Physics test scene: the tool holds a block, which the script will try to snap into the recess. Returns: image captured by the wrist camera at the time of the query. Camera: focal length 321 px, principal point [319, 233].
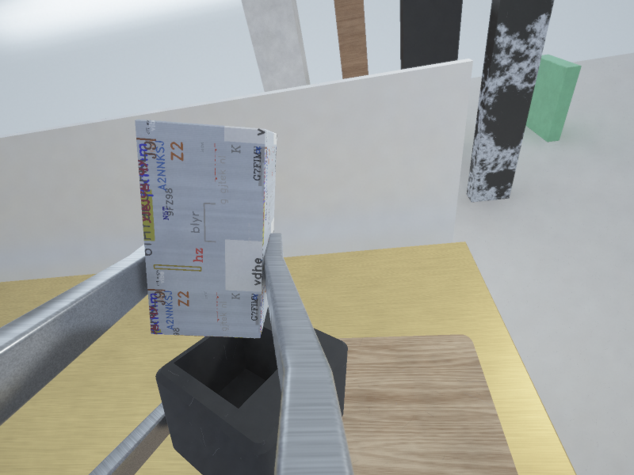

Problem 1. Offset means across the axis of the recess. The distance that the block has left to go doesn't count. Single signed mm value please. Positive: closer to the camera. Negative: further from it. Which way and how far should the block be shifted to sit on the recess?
-1.3

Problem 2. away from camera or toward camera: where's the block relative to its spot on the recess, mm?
toward camera, 1.3 mm

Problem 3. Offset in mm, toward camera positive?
1.3 mm

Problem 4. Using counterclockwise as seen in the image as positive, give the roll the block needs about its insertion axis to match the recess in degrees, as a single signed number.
-35

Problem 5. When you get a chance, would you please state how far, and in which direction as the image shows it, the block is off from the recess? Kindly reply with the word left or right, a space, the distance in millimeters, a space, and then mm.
left 5.9 mm

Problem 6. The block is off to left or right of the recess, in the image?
Left

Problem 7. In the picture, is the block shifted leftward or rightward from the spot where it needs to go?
It's shifted leftward.

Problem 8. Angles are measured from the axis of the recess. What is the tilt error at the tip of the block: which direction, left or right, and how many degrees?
Left, 6°

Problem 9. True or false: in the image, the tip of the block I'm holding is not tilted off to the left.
False

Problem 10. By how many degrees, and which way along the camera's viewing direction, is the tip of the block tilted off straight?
7° toward the camera

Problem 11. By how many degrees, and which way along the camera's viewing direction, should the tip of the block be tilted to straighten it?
7° away from the camera
